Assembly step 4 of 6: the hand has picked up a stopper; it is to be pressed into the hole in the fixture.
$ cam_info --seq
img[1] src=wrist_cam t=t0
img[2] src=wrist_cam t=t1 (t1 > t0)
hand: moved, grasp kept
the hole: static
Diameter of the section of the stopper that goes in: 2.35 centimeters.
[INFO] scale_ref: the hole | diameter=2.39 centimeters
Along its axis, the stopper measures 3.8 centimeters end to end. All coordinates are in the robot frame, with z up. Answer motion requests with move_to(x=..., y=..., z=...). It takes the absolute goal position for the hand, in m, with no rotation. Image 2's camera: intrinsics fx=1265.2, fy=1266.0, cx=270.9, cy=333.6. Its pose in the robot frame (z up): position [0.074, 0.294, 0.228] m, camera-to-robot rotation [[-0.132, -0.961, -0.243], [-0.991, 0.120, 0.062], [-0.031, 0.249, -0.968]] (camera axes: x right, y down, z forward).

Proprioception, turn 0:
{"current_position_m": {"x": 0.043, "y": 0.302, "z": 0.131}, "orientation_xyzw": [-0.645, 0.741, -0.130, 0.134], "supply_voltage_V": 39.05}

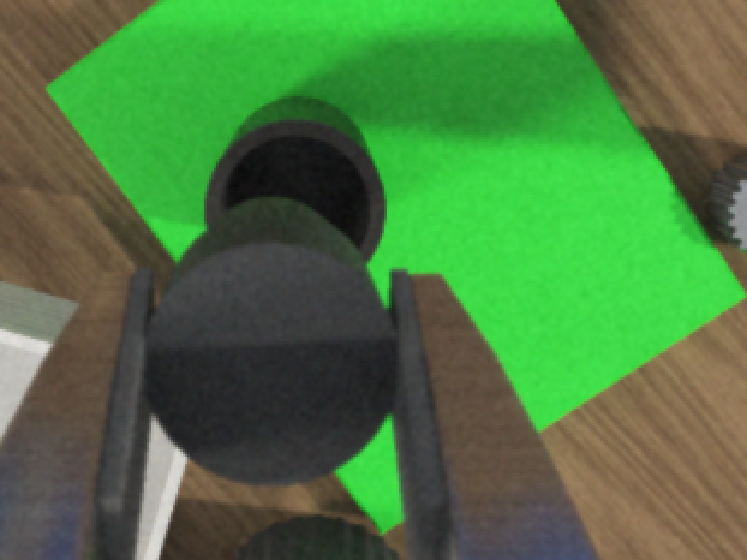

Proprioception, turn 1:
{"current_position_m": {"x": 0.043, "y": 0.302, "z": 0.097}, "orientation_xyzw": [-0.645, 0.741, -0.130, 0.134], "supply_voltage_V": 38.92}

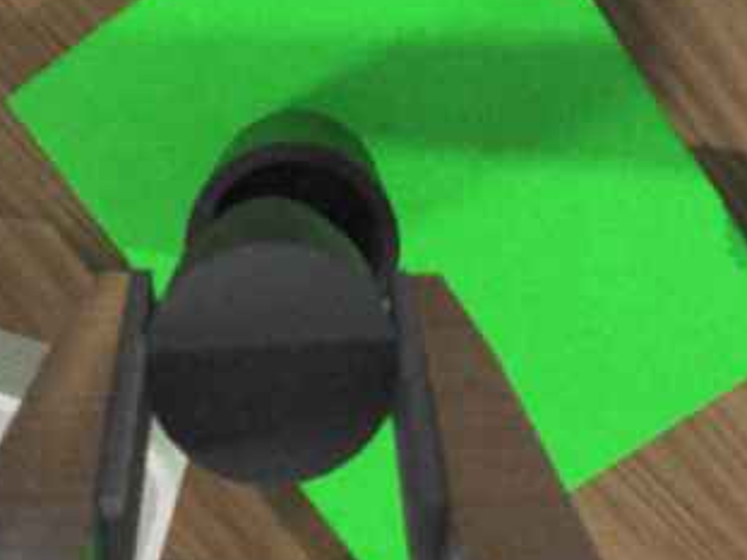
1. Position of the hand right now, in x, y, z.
{"x": 0.043, "y": 0.302, "z": 0.097}
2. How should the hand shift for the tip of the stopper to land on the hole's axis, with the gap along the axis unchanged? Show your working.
Now at {"x": 0.043, "y": 0.302, "z": 0.097}
Move by {"x": 0.000, "y": -0.002, "z": 0.000}
x: 0.043 + 0.000 = 0.043
y: 0.302 - 0.002 = 0.300
z: 0.097 + 0.000 = 0.097
So: move_to(x=0.043, y=0.300, z=0.097)
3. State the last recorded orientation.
[-0.645, 0.741, -0.130, 0.134]
